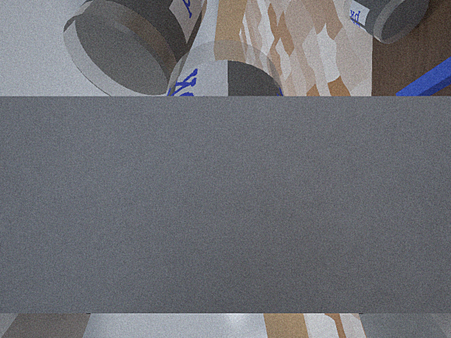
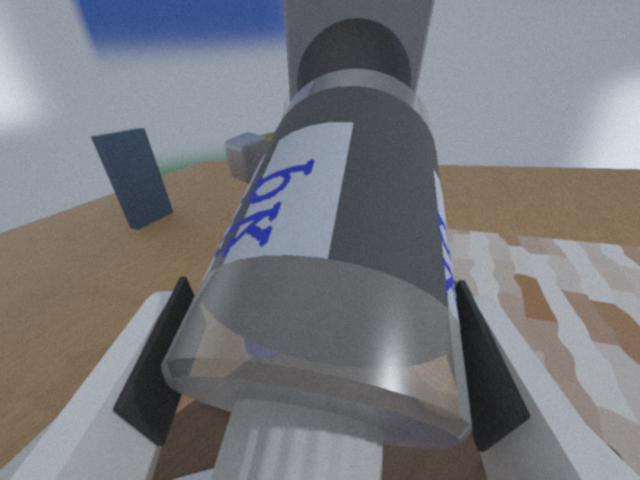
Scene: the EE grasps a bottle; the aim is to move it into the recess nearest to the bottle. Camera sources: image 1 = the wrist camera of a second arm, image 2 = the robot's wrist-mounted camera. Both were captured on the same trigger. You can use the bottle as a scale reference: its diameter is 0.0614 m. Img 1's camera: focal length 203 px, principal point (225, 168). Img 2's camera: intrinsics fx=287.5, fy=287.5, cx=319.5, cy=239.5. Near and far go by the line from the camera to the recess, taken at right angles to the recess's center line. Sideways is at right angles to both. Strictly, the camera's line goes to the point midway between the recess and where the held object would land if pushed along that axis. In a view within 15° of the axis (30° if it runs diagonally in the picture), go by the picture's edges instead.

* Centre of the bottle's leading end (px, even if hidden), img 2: (353, 147)
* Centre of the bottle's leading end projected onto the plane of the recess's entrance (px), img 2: (345, 101)
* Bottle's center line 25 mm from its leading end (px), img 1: (136, 47)
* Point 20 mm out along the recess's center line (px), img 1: (83, 134)
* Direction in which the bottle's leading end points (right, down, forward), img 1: [-0.19, 0.88, -0.43]
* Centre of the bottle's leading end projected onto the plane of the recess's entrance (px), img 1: (72, 163)
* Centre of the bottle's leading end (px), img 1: (121, 73)
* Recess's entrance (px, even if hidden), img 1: (64, 168)

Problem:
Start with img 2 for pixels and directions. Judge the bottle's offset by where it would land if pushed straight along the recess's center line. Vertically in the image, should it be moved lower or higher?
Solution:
Higher

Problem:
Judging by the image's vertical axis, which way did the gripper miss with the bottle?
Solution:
Down

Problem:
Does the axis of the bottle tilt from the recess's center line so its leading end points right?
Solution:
Yes

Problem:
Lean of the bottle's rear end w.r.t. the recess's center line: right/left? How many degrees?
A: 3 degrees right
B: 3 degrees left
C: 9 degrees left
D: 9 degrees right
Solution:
C

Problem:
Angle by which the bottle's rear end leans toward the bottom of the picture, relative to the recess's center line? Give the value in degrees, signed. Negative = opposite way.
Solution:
+11

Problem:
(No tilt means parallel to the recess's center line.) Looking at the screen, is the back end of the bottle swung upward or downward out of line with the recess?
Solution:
downward
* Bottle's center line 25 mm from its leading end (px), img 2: (347, 188)
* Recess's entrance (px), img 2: (352, 90)

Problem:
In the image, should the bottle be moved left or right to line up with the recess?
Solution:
Right
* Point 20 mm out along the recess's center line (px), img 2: (355, 99)
